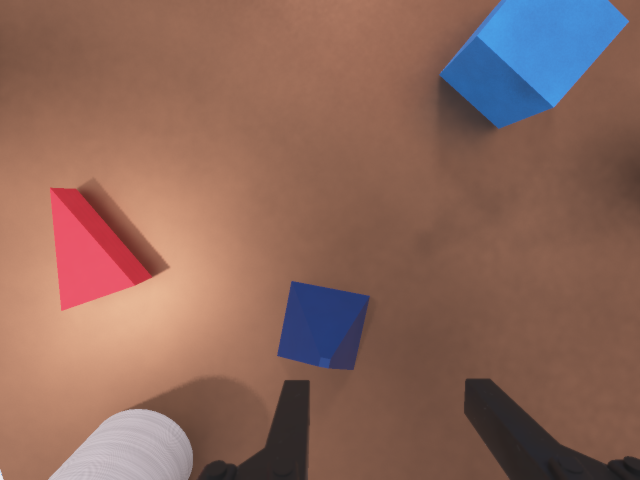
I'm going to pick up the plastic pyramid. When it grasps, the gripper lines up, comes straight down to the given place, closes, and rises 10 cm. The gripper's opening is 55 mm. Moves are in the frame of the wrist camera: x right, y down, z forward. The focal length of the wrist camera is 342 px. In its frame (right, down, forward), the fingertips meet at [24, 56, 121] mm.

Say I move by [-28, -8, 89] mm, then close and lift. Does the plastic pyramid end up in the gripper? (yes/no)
no

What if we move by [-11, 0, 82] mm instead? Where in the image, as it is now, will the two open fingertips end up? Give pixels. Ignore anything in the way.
[295, 334] and [388, 333]

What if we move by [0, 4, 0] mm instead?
[310, 408] and [464, 407]

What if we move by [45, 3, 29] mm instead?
[413, 374] and [538, 373]

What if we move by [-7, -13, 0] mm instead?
[288, 361] and [443, 360]
